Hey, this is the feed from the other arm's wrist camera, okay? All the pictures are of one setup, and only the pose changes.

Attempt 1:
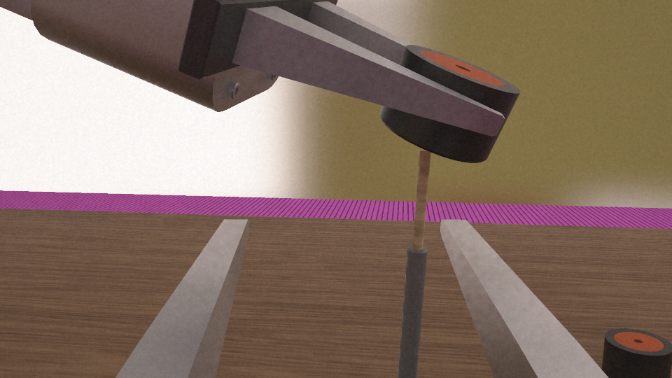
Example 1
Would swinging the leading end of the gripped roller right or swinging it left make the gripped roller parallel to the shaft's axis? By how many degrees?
Right, 18.7°
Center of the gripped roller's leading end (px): (432, 136)
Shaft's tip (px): (425, 152)

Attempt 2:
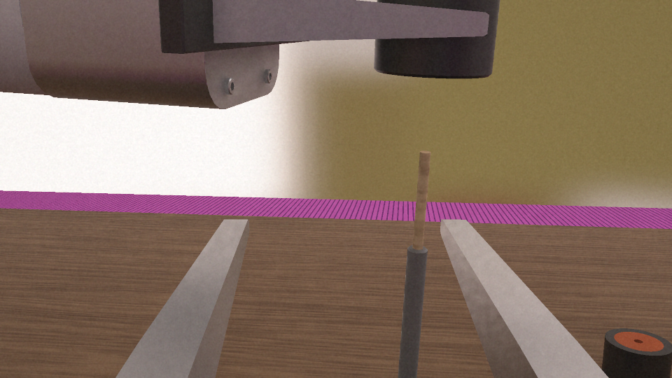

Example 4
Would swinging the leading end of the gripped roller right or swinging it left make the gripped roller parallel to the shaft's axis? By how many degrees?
0.0°
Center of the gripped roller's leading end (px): (431, 72)
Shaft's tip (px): (425, 152)
